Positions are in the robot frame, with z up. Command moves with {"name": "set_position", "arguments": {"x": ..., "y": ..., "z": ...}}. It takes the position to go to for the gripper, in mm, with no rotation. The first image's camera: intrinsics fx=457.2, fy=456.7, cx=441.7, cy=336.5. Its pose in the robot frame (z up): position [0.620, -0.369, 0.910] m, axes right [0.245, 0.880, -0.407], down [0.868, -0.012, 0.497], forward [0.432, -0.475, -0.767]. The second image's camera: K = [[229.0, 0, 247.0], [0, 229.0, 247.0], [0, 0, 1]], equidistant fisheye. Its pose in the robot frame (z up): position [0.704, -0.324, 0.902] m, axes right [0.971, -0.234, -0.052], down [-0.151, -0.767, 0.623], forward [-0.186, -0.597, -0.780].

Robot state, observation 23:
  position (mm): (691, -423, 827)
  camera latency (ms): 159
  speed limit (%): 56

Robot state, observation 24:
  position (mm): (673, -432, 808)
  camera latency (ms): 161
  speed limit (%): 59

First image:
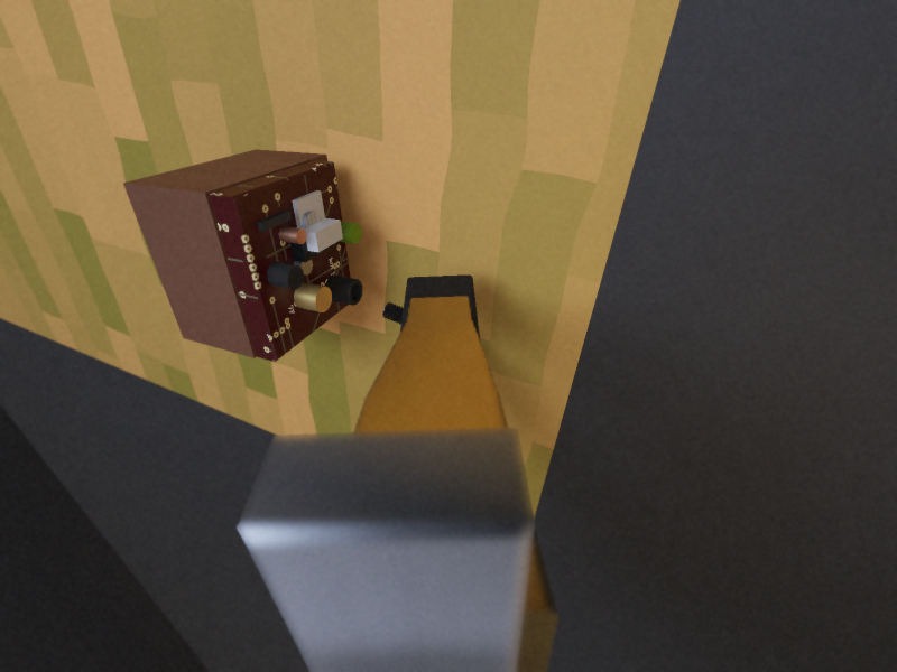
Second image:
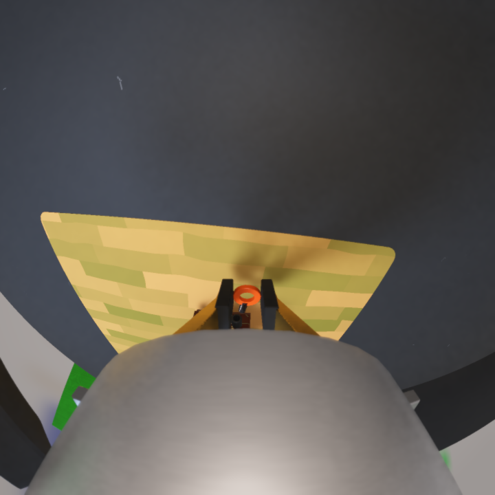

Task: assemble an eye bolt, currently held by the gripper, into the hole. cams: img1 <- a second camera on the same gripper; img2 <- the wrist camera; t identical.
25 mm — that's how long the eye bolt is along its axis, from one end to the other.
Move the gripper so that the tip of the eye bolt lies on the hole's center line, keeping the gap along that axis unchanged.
{"name": "set_position", "arguments": {"x": 669, "y": -431, "z": 808}}
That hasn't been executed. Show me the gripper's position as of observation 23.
(691, -423, 827)
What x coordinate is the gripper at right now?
673
